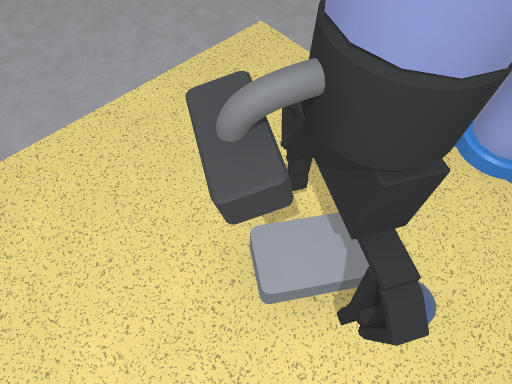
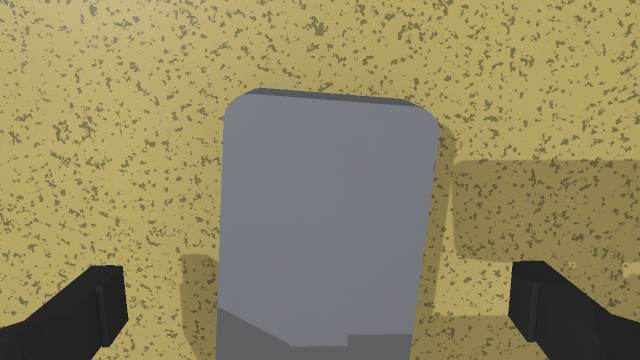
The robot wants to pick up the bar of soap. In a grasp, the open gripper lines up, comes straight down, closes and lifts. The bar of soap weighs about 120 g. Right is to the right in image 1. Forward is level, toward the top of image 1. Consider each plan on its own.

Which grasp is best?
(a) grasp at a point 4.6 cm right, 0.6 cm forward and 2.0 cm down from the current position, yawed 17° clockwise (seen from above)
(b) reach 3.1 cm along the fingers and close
(b)
